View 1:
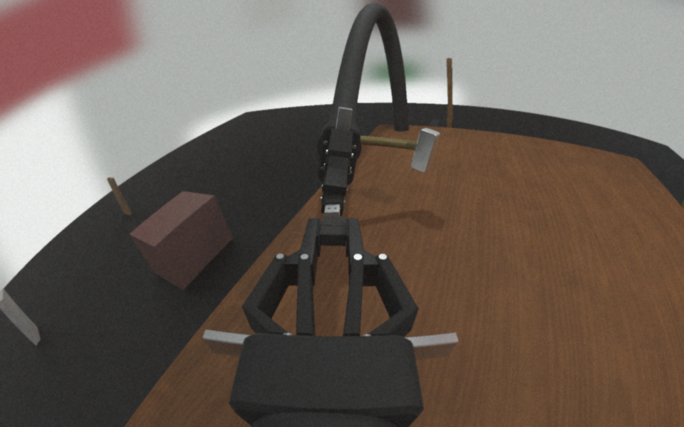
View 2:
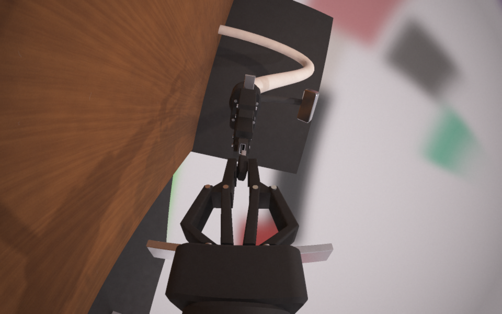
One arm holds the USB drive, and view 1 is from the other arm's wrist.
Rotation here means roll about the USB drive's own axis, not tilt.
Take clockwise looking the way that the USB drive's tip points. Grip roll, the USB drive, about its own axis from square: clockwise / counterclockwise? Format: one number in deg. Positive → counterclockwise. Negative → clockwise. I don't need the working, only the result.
-12
